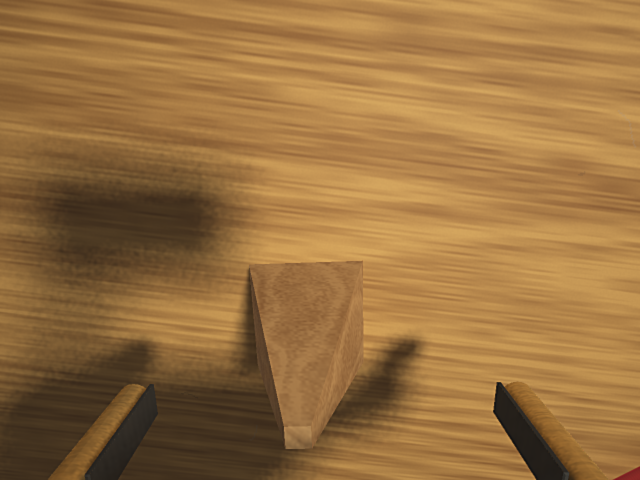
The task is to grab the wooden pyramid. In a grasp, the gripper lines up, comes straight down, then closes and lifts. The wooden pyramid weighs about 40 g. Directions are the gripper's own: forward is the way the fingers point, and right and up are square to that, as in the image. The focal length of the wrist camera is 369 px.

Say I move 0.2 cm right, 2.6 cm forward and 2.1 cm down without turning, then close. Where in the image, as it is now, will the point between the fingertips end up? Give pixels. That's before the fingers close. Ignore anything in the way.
[331, 399]

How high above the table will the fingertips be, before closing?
3.1 cm

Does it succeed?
No.

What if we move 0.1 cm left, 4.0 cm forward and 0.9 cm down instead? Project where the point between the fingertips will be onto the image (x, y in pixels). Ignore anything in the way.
[320, 351]
